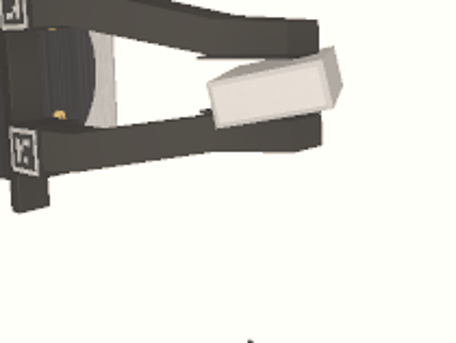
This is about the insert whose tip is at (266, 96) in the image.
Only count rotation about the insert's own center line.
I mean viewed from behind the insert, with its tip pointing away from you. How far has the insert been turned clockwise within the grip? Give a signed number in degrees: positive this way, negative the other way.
10
